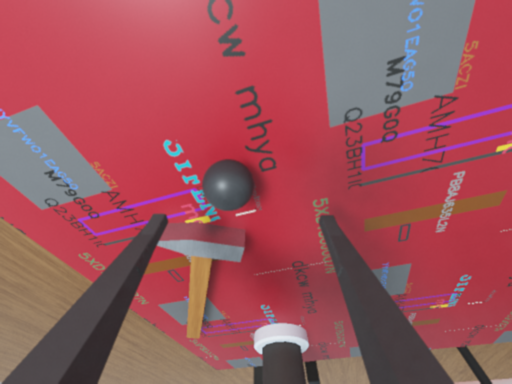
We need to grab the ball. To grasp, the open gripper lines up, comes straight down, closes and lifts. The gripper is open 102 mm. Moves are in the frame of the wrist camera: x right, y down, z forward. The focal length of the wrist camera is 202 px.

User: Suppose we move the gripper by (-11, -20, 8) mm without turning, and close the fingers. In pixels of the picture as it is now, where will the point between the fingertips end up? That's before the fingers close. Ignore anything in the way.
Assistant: (228, 189)

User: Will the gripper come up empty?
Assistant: No.

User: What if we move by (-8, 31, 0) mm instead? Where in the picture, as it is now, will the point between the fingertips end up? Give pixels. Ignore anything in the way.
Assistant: (232, 264)

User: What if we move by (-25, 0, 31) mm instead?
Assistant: (216, 213)
